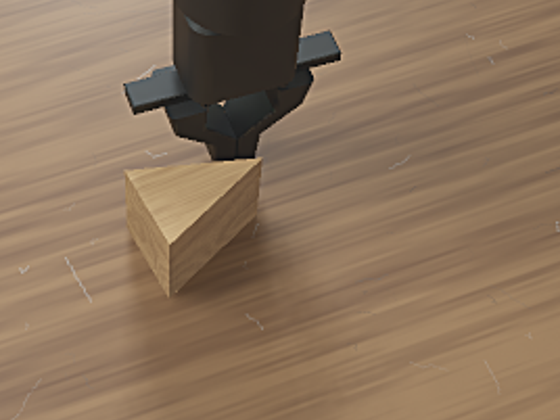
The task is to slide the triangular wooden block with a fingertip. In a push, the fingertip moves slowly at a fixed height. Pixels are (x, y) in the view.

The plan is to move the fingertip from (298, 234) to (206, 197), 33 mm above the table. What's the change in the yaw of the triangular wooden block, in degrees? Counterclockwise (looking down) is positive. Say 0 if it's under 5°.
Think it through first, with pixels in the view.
In the view, it goes mostly left.
The center of mass is at (185, 219). Projected to the push's height, it's at (185, 205).
The push's line passes above the center of mass.
Pushing left, above the center of mass, turns it counterclockwise.
Answer: 35
